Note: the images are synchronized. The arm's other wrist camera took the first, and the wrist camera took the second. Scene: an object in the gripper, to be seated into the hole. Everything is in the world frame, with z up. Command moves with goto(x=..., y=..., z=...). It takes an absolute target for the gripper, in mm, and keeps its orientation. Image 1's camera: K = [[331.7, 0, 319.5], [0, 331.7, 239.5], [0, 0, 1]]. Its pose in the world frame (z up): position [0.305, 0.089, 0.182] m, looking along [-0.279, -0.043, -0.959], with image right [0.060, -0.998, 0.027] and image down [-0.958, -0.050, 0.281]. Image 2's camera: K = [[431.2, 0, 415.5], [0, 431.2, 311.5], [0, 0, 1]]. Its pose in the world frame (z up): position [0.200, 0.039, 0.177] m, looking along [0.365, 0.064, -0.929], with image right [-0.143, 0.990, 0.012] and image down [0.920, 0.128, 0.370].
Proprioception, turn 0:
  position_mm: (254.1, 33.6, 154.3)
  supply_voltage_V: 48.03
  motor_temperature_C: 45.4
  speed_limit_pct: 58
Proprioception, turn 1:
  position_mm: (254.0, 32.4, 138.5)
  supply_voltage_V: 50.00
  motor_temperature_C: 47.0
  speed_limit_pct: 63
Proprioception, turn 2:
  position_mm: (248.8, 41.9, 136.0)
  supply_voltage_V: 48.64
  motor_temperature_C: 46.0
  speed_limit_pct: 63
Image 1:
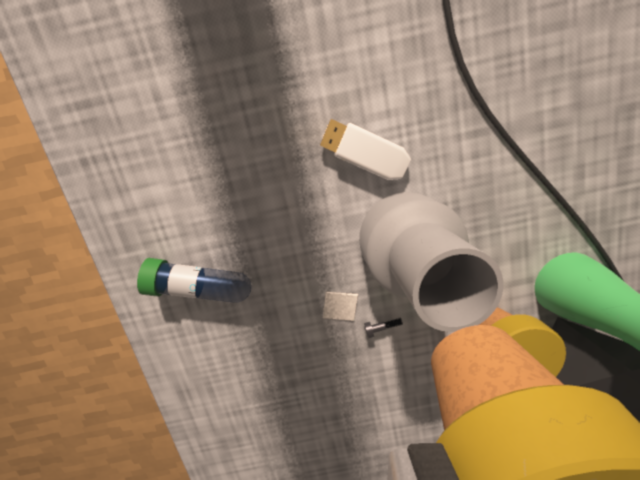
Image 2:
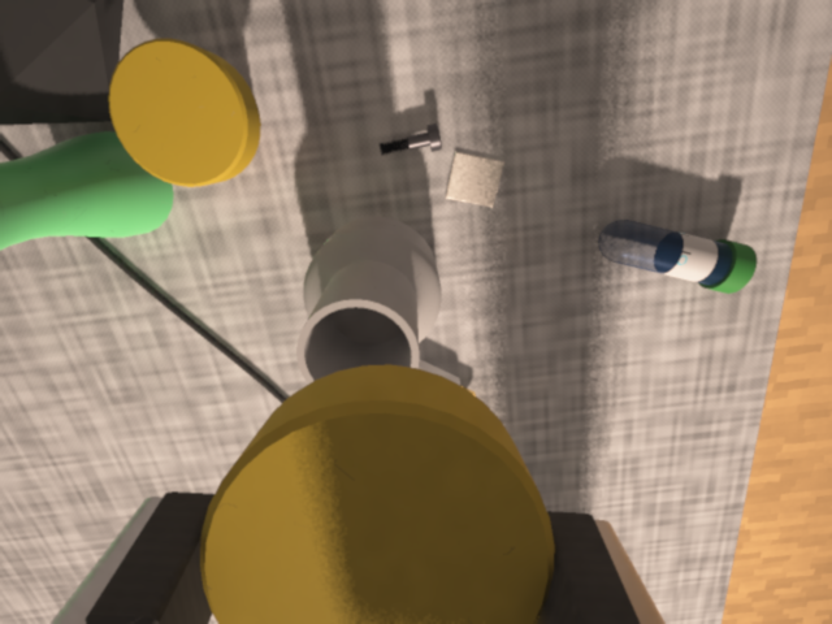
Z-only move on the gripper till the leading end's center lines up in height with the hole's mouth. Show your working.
Now at (248.8, 41.9, 136.0)
Move by (0.0, 0.0, -33.0)
x: 248.8 + 0.0 = 248.8
y: 41.9 + 0.0 = 41.9
z: 136.0 - 33.0 = 103.0
=> goto(x=248.8, y=41.9, z=103.0)
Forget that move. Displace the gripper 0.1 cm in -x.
goto(x=247.8, y=41.9, z=136.0)
